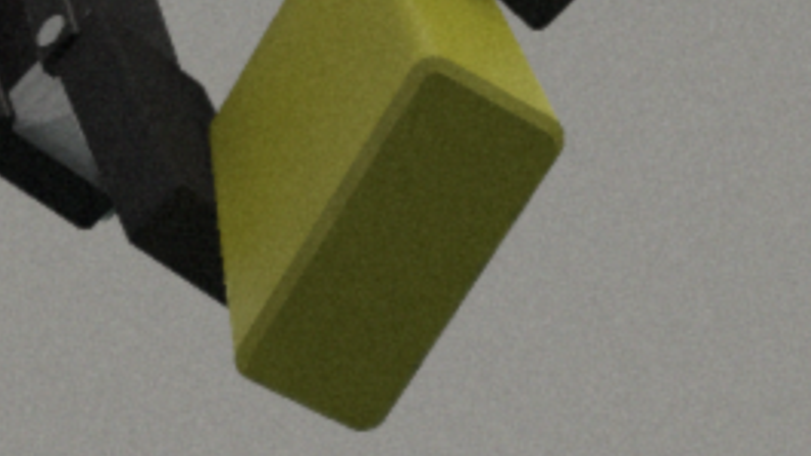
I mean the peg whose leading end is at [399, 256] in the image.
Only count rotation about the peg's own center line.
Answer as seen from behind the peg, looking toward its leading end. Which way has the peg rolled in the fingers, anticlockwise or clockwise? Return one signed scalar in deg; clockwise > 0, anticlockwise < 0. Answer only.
+14

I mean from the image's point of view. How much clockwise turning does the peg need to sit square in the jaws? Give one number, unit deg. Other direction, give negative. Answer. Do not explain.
+14

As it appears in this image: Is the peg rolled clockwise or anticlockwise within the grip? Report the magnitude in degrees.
anticlockwise, 14°

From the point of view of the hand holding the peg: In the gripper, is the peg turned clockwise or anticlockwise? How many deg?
clockwise, 14°
